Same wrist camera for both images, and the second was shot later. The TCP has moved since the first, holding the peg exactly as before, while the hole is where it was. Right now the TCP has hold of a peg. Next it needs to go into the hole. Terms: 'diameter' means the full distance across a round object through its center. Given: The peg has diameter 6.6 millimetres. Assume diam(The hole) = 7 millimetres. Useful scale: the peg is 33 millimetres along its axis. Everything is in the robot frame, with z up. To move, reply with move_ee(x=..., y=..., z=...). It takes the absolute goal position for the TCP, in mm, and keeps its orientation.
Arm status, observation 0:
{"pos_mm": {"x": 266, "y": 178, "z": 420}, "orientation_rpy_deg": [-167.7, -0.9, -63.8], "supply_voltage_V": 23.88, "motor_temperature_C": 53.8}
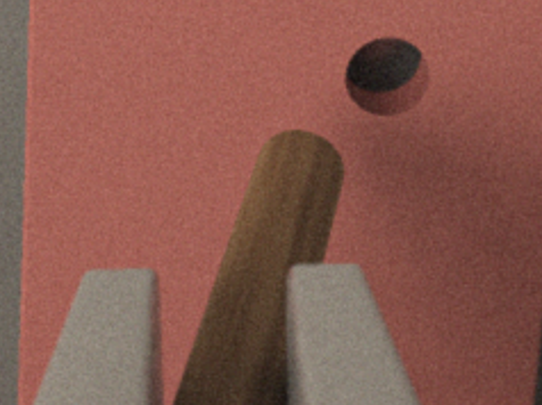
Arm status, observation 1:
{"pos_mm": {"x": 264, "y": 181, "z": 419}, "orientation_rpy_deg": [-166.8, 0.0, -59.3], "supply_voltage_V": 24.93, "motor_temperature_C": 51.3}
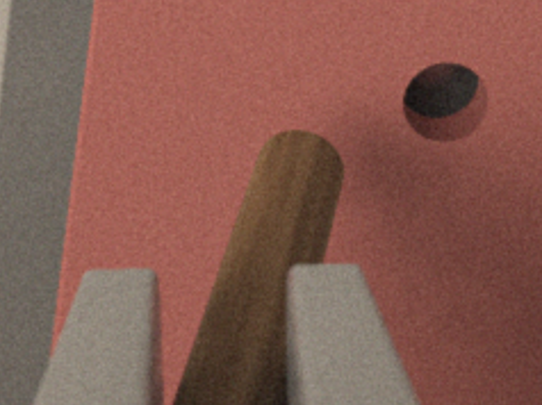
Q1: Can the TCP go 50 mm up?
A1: move_ee(x=264, y=181, z=469)
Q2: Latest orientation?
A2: [-166.8, 0.0, -59.3]
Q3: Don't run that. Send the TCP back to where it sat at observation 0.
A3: move_ee(x=266, y=178, z=420)
